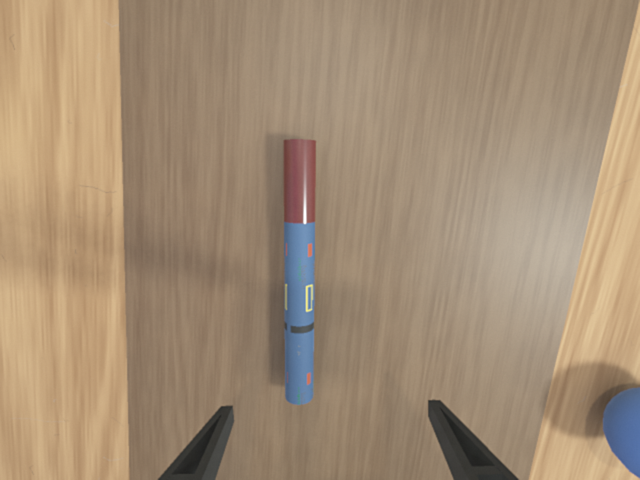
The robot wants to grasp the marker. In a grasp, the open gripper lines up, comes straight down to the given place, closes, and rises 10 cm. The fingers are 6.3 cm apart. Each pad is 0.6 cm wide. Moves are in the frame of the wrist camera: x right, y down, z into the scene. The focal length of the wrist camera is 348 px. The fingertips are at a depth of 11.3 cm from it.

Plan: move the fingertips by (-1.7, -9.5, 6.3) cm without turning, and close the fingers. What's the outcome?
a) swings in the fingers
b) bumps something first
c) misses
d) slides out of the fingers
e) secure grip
e

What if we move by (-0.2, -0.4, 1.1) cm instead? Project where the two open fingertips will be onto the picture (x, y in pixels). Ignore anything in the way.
(236, 386) and (413, 381)

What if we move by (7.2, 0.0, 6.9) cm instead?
(404, 347) and (526, 344)
